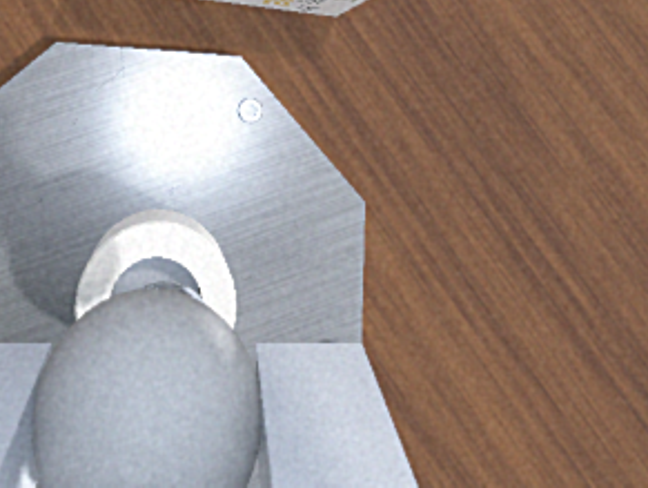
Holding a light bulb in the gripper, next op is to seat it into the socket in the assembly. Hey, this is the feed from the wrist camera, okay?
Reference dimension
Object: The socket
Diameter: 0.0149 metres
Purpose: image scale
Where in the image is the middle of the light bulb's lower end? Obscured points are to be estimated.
(166, 332)

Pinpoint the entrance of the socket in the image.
(155, 306)

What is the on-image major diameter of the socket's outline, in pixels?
102 px

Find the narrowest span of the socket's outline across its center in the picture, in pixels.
94 px

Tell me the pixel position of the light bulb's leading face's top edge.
(167, 280)

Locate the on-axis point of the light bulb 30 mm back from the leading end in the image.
(147, 417)

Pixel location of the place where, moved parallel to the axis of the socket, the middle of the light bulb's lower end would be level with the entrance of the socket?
(166, 306)

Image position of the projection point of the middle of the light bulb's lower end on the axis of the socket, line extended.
(154, 333)

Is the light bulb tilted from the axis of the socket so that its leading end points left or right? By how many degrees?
Right, 4°

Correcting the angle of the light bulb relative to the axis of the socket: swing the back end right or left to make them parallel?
Right

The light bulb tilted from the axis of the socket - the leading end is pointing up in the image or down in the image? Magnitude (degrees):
Down, 1°

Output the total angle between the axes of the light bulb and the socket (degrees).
4°
